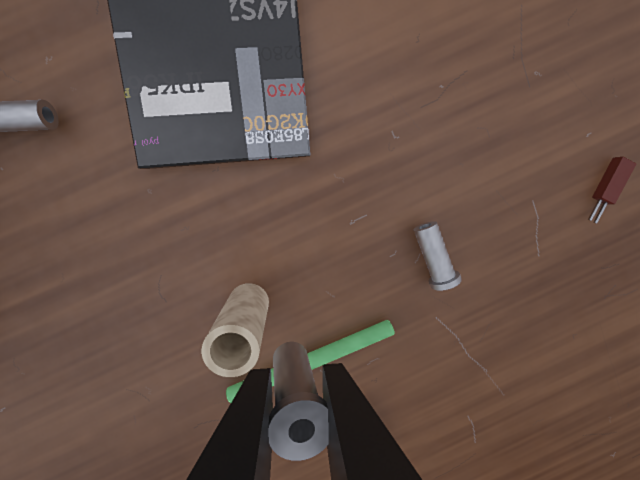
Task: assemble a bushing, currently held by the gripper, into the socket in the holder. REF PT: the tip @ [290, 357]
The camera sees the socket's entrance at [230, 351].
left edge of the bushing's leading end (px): [273, 356]
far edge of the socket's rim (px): [227, 369]
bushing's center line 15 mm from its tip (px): [297, 403]
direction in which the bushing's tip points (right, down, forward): [-0.18, -0.16, 0.97]
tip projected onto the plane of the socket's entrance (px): [290, 343]
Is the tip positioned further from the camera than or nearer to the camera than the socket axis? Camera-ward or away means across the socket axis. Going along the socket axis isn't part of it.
nearer
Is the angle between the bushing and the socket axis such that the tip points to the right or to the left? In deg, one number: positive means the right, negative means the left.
-4.7
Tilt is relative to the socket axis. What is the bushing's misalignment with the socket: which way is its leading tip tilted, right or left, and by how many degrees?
Left, 4.7 degrees
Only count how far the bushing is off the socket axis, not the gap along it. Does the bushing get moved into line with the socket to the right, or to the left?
left
